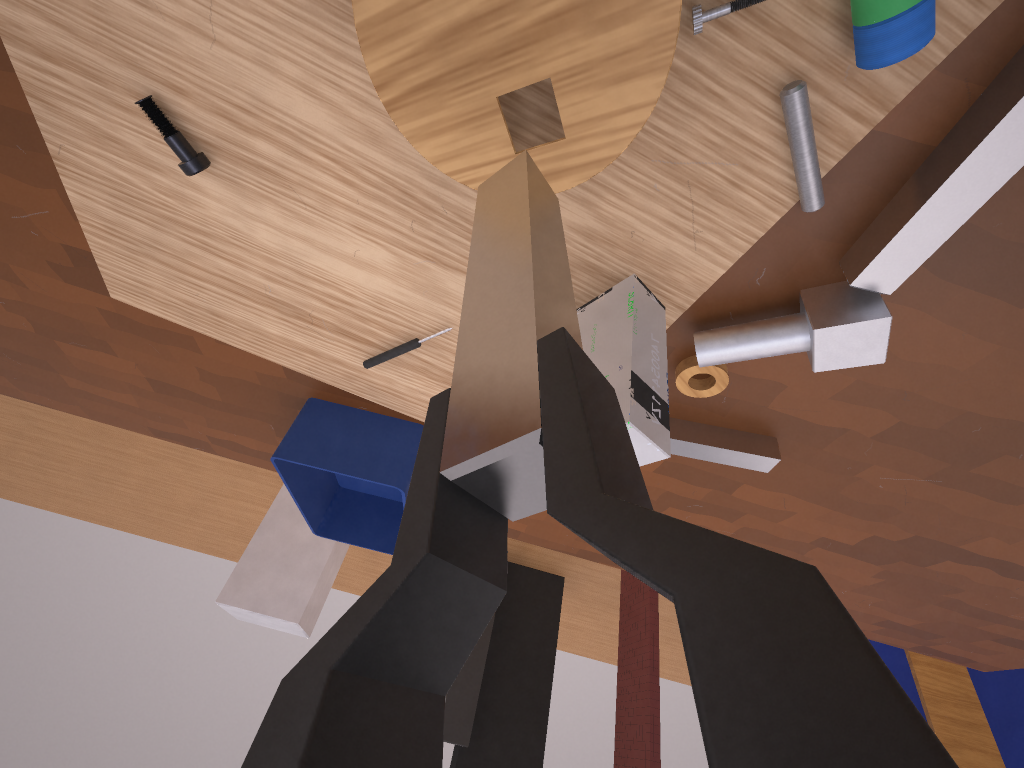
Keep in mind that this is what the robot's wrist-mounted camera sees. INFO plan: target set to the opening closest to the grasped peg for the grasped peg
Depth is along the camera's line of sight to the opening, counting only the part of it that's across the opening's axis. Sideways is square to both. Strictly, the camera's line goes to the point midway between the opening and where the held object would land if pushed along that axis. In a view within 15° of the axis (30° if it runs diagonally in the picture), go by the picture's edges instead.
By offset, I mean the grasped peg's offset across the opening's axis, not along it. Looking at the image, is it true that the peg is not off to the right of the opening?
No

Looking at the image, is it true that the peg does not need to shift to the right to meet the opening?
Yes

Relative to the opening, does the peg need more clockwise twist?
Yes.

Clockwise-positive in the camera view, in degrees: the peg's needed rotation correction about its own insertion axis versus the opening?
16.0°

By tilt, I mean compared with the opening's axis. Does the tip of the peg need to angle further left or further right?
Further right

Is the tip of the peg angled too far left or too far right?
Too far left

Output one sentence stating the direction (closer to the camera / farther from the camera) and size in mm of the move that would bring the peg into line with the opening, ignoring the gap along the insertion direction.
Move it 4 mm closer to the camera.

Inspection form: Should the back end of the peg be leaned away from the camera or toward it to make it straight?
The back end should be leaned 7.9° away from the camera.
